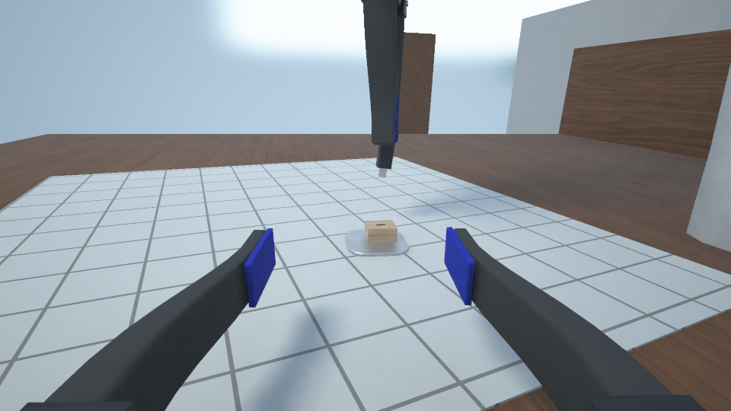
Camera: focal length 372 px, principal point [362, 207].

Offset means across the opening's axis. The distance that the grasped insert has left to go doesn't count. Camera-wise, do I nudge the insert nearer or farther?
nearer
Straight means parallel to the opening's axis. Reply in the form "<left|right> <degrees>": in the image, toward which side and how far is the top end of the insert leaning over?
right 6
